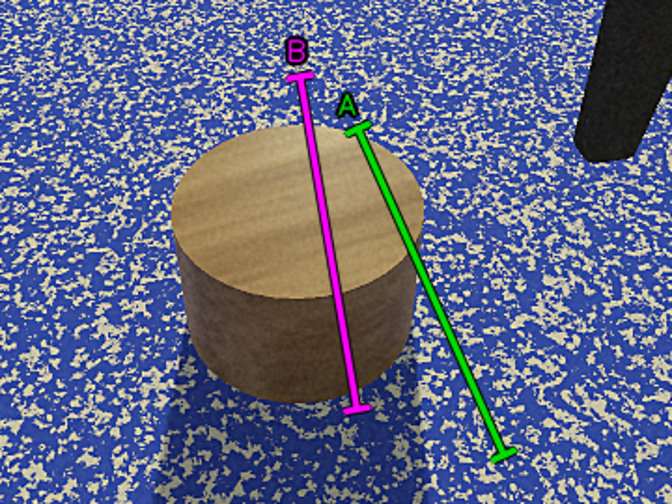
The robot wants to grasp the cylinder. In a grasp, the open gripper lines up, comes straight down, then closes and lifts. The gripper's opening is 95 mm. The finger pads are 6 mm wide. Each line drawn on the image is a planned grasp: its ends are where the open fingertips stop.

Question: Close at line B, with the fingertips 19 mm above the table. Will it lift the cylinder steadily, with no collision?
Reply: Yes
